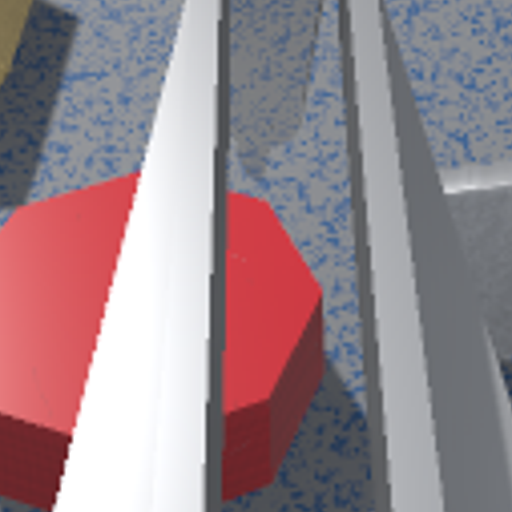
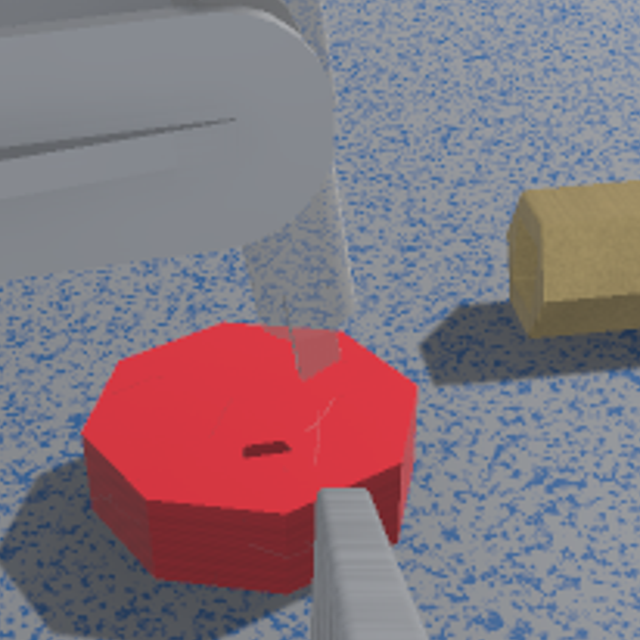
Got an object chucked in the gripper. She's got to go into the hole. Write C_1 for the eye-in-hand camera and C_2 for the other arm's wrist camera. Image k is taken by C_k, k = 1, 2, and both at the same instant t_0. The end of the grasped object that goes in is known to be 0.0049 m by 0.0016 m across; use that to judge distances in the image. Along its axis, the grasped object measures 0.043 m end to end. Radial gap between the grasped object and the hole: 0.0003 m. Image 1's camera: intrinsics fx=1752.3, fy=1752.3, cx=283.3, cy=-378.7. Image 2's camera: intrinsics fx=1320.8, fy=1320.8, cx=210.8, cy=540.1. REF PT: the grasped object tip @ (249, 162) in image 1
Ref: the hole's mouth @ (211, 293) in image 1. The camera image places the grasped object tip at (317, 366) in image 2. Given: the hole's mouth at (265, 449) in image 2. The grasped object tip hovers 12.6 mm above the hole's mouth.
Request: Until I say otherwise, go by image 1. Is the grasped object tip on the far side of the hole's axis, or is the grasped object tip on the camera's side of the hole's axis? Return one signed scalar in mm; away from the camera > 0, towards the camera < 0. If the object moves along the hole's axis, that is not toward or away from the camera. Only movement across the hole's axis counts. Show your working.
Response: Image 1: tip at (249, 162), hole at (211, 293)
Image 2: tip at (317, 366), hole at (265, 449)
Let g be the gap along the axis, d the offset away from image 1's camera, and s the offset to the right in image 1
s ≈ 4.5 mm
In image 1 it looks 12.4 mm out along the axis: 0.73 g + 0.69 d - 0.01 s = 12.4
In image 2 it looks 5.6 mm across the axis (right is positive): 0.98 d + 0.21 s = 5.6
Solving: g = 12.6 mm, d = 4.7 mm
Final answer: 4.7
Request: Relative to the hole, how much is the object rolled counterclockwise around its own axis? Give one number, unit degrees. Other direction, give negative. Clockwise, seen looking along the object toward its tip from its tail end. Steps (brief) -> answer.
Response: Across its tip, its midline runs from (242, 164) to (256, 160)
Matched to the hole, that would run from (241, 162) to (256, 163)
So it's rolled about 23° counterclockwise
Final answer: 23
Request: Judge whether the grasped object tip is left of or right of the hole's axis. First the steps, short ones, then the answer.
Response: Tip at (249, 162), hole at (211, 293)
Gap along the axis ≈ 12.6 mm
Pushed straight in, it lands at (252, 257)
Its miss has a component of 42.6 px right
Scale that way ≈ 9.51 px/mm
Offset = 42.6 / 9.51 = 4.5 mm
Final answer: Right
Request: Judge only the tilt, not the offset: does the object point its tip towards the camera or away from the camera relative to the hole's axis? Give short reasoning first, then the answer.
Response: Tip at (249, 162)
20 mm back along its center line: (271, 24)
If it were straight, that would be at (243, 0)
The difference has a component of 21.1 px towards the camera
At about 5.97 px/mm, that's 21.1 / 5.97 = 3.5 mm
Its tail end leans asin(3.5 / 20) = 10° that way, so its tip points away from the camera
Final answer: Away
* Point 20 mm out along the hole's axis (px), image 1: (204, 137)
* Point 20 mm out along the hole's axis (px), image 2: (259, 287)
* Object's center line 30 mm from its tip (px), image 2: (267, 107)
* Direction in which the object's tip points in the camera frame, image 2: [0.20, 0.63, 0.75]
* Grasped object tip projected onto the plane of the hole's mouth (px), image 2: (318, 465)
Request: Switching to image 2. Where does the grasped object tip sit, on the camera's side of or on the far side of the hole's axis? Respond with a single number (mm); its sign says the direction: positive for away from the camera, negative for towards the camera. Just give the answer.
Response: -3.2
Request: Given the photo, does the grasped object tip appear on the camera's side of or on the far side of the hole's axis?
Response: Camera's side
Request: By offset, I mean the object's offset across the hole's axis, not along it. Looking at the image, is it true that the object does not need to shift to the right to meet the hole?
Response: Yes
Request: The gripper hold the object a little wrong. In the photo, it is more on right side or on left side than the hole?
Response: Right side
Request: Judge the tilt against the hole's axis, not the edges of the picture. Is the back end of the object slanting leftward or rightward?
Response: It slants leftward.
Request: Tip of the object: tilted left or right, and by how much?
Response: Right by 8°
